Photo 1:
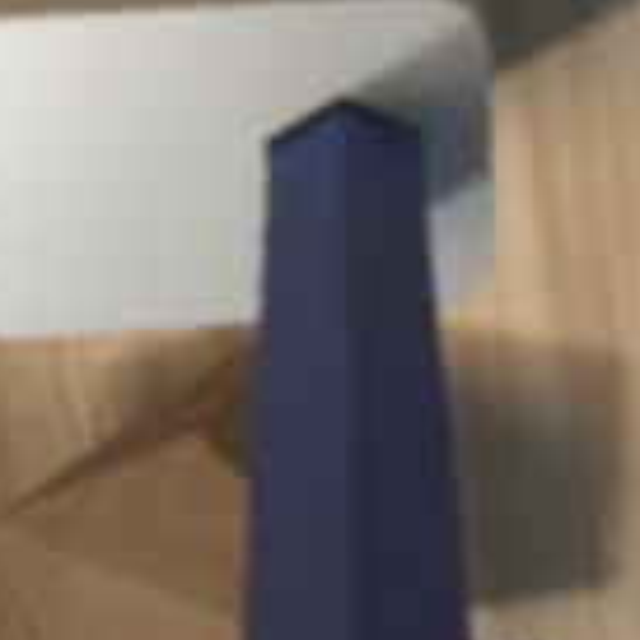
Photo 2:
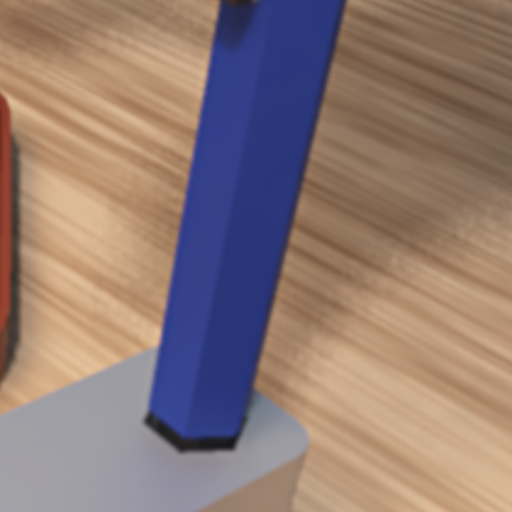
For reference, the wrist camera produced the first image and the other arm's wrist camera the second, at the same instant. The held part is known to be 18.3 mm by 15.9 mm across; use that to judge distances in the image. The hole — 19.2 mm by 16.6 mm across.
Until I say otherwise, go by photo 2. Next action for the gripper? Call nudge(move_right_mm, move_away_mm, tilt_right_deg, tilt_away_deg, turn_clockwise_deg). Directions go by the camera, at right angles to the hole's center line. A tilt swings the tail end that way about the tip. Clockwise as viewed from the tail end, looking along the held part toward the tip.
nudge(-0.1, 0.0, 0, 0, 0)

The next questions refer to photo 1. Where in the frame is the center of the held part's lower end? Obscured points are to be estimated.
(346, 188)

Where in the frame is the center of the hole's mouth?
(345, 175)

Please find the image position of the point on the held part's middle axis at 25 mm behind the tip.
(350, 314)

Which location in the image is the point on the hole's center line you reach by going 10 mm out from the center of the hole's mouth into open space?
(347, 221)

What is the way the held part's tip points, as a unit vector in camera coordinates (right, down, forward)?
[-0.08, -0.34, 0.94]

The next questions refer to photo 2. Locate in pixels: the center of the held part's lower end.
(198, 408)

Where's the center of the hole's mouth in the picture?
(195, 420)

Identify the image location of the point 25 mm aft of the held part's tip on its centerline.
(223, 290)

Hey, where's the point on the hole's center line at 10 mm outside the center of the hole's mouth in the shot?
(204, 375)

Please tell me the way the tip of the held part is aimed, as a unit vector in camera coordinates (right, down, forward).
[-0.05, 0.77, 0.64]

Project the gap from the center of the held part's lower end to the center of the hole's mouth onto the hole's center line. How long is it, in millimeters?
2.7 mm

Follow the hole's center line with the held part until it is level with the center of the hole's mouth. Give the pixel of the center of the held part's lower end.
(196, 420)

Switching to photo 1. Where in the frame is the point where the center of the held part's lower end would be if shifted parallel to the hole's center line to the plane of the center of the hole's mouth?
(346, 176)
